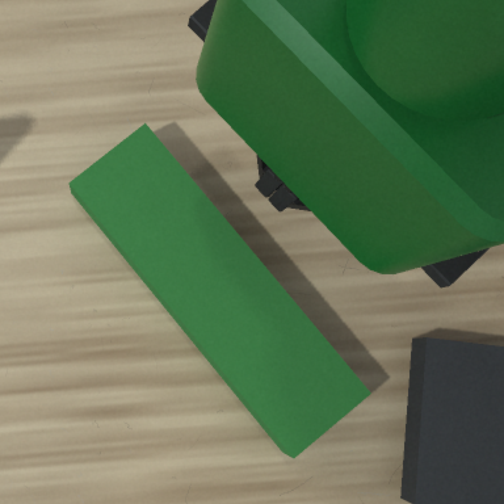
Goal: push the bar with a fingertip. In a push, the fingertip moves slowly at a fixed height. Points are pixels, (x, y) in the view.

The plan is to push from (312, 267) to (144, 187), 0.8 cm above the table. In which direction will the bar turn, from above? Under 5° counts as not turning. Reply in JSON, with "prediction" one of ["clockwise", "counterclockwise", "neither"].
{"prediction": "counterclockwise"}
